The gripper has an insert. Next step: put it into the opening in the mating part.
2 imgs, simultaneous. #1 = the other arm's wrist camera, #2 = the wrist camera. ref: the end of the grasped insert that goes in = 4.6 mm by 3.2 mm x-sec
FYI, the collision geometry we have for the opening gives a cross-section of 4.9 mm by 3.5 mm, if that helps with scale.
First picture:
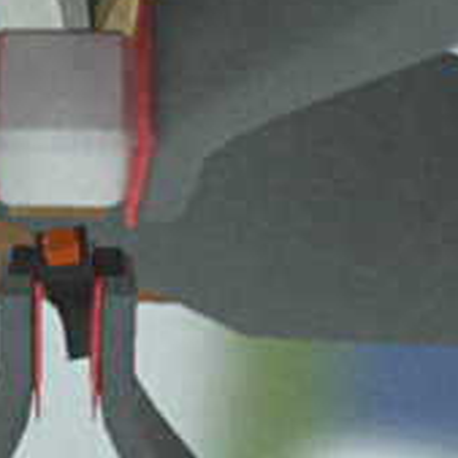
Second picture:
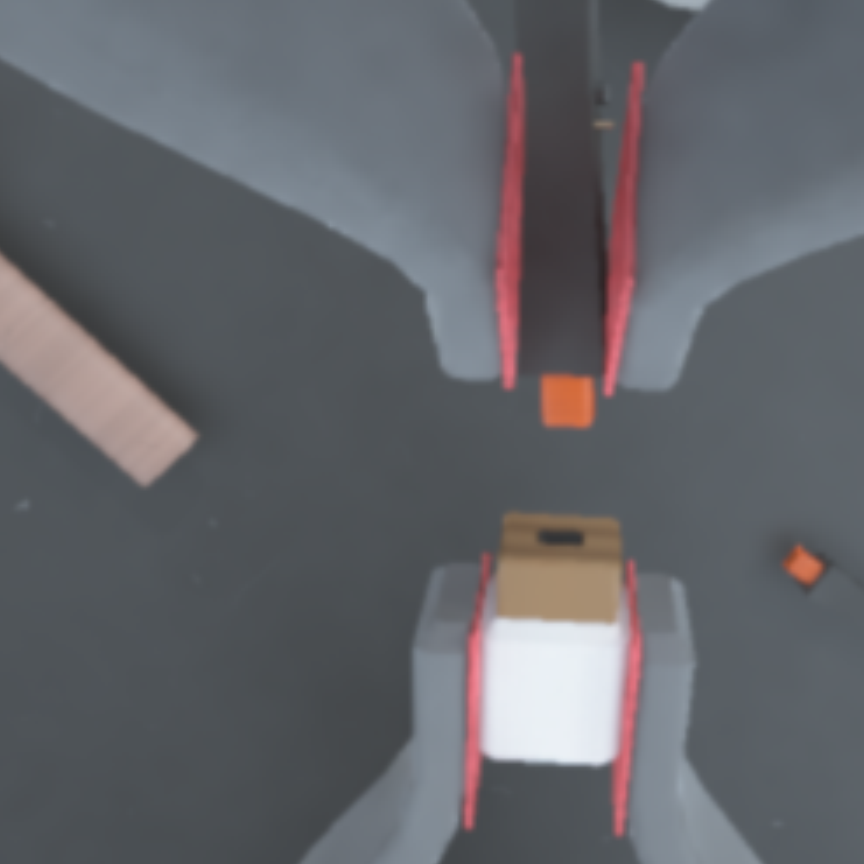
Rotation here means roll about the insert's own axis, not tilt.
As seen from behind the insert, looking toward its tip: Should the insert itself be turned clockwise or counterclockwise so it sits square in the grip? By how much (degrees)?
8° counterclockwise

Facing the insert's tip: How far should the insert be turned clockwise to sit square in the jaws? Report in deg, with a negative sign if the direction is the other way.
8
